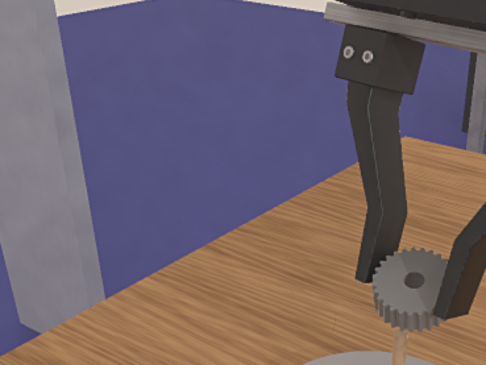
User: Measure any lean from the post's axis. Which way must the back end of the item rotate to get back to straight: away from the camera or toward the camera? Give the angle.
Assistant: Away from the camera, 24°
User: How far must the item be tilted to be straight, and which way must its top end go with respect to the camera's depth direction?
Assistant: 24 degrees, top end away from the camera
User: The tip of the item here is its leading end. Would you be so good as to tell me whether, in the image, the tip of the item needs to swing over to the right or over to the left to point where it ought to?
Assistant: It needs to swing 4° over to the left.
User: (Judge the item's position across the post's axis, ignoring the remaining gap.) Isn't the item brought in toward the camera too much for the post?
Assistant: Yes
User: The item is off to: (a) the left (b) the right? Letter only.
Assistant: b
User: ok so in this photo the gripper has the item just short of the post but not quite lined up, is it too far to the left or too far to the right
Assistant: too far to the right
